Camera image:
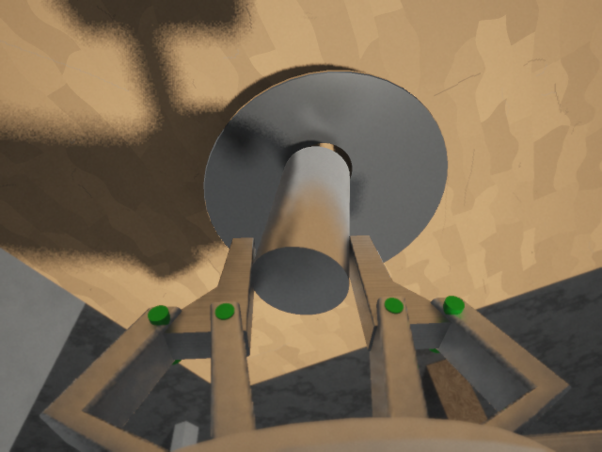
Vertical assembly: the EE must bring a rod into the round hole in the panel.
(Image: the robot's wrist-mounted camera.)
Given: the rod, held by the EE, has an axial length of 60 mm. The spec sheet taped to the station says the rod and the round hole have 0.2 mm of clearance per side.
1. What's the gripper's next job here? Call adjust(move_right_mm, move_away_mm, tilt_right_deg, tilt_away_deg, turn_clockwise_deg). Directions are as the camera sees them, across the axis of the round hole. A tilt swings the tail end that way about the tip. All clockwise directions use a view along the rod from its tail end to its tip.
adjust(2.5, 3.4, 11, 4, 0)
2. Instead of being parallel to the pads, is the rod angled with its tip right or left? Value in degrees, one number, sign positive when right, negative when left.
10
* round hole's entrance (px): [321, 172]
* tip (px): [316, 177]
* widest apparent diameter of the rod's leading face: 66 px
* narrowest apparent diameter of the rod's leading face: 58 px
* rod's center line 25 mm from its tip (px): [310, 211]
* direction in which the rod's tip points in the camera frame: [0.12, -0.62, 0.78]
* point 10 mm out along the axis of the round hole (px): [324, 184]
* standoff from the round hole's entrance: 8.2 mm
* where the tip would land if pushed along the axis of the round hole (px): [313, 167]
